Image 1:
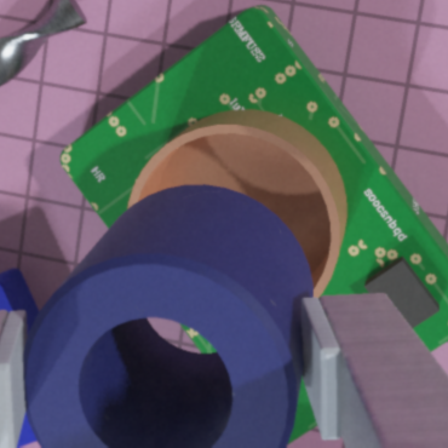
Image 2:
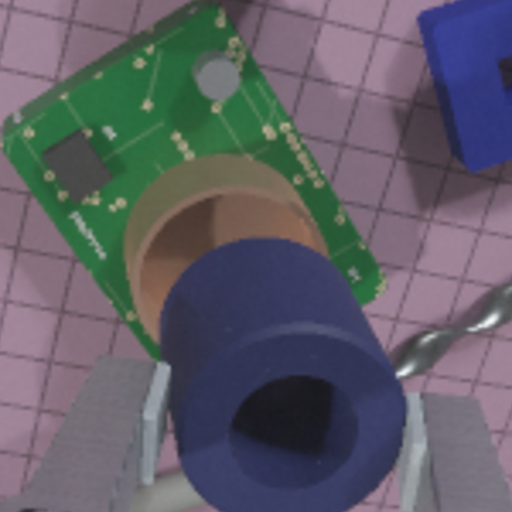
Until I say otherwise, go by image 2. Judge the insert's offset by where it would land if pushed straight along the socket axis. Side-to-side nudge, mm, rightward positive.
-1.0 mm
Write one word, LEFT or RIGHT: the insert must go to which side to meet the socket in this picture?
LEFT
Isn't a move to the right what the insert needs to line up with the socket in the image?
No
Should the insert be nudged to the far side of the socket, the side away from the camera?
Yes
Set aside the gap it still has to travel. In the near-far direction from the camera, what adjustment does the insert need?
Move it farther from the camera.
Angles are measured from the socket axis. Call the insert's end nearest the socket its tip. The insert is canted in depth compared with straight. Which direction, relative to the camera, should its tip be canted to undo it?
Toward the camera
